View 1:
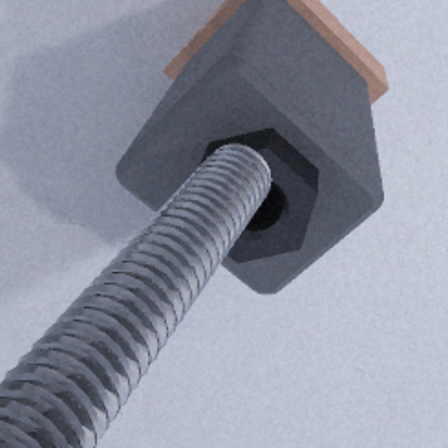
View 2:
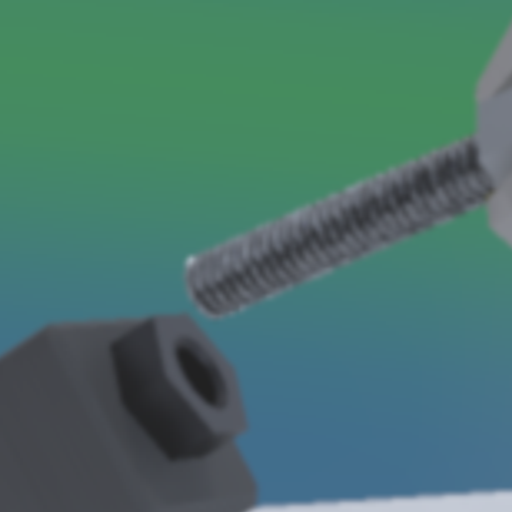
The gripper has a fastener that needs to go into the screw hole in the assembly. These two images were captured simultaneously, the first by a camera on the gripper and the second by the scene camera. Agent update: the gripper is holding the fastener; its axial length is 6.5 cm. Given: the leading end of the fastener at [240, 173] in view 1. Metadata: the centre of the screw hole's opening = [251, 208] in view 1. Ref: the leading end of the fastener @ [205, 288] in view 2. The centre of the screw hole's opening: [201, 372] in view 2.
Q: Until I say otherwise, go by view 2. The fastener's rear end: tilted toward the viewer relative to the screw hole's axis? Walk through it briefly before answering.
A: If it were straight, the fastener would be seen about 67° from end-on
It's seen about 56° from end-on
Its rear end leans 67 - 56 = 11° toward the viewer, so its tip points away from the viewer
Answer: yes

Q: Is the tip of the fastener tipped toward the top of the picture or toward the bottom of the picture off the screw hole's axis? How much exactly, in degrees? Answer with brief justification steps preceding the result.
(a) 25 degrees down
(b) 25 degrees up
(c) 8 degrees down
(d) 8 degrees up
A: Tip at [205, 288]
50 mm back along its center line: [480, 169]
If it were straight, that would be at [479, 107]
The difference has a component of 52.2 px toward the bottom of the picture
At about 7.21 px/mm, that's 52.2 / 7.21 = 7.2 mm
Its rear end leans asin(7.2 / 50) = 8° that way, so its tip points toward the top of the picture
Answer: d

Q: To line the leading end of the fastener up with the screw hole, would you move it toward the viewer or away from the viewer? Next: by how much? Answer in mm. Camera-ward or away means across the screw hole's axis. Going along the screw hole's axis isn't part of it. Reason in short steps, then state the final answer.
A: View 2: tip at [205, 288], screw hole at [201, 372]
View 1: tip at [240, 173], screw hole at [251, 208]
Let g be the gap along the axis, d the offset away from view 2's camera, and s the offset downward in view 2
s ≈ -10.0 mm
In view 2 it looks 7.0 mm out along the axis: 0.91 g + 0.41 d = 7.0
In view 1 it looks -2.7 mm across the axis (right is positive): 0.95 d - 0.33 s = -2.7
Solving: g = 10.5 mm, d = -6.3 mm
Answer: away, 6.3 mm

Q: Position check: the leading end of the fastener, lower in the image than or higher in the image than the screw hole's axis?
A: higher
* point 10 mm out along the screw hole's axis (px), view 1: [244, 241]
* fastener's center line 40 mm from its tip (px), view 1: [81, 373]
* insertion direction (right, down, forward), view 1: [0.00, -0.42, 0.91]
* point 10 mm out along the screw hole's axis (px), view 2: [253, 338]
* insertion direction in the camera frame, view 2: [-0.75, 0.48, 0.45]
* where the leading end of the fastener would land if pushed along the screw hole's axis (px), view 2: [149, 324]
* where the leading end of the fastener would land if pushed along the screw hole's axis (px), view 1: [248, 143]

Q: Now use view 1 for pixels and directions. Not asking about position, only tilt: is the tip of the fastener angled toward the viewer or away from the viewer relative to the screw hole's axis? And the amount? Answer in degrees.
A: toward, 5 degrees
